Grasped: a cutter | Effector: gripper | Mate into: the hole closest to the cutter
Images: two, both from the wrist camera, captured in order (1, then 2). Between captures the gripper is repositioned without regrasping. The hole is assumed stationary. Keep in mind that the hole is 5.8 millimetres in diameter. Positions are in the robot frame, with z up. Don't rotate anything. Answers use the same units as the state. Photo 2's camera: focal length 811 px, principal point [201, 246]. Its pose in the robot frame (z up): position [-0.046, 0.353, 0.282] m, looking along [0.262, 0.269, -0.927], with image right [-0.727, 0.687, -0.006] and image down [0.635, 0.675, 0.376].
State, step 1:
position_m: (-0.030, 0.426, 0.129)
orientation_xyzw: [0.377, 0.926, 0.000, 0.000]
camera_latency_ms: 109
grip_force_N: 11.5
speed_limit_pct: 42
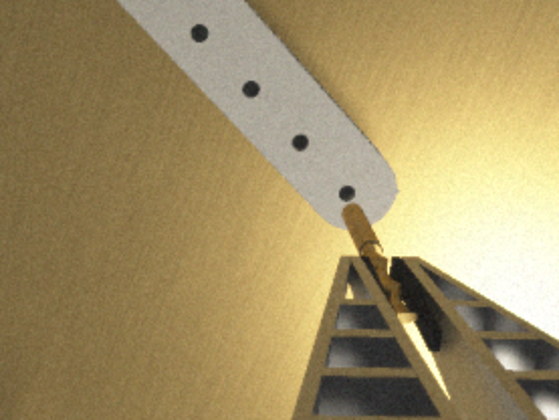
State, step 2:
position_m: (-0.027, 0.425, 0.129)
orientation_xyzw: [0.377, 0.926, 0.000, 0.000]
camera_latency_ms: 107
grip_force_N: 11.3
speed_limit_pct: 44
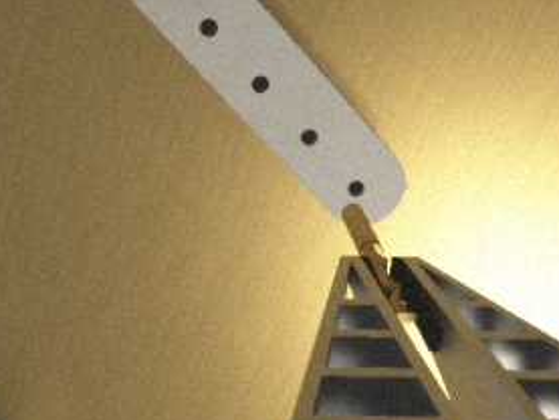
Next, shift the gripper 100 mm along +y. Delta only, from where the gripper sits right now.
(0.000, 0.100, 0.000)

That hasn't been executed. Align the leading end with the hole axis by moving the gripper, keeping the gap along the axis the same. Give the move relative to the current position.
(0.002, 0.000, 0.000)

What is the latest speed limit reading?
44%

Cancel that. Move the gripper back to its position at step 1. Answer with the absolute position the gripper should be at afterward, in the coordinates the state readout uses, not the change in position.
(-0.030, 0.426, 0.129)
